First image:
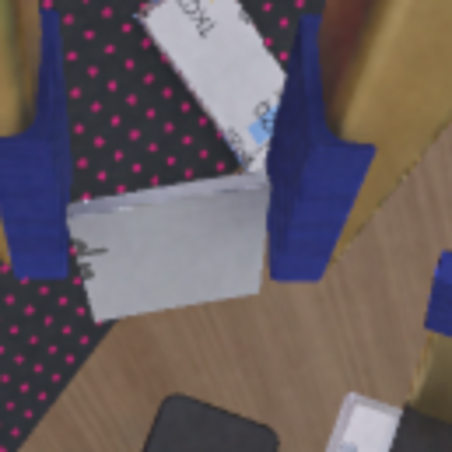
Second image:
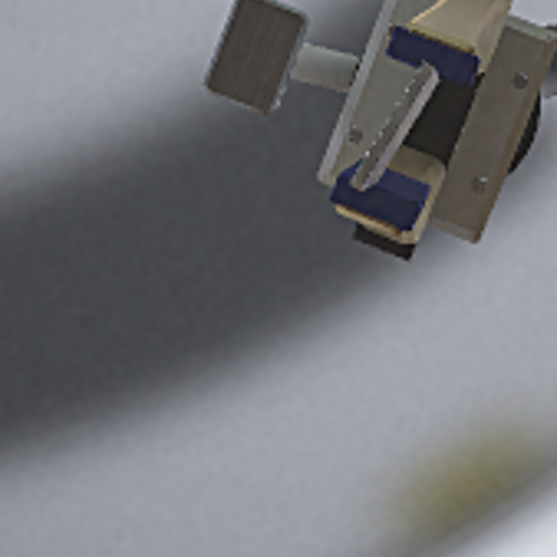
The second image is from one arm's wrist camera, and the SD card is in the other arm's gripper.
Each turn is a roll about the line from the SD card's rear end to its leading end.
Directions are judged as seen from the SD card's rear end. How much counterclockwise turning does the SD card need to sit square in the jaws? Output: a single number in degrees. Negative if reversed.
-10
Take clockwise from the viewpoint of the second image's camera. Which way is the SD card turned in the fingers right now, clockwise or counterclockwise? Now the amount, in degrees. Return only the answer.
10° clockwise
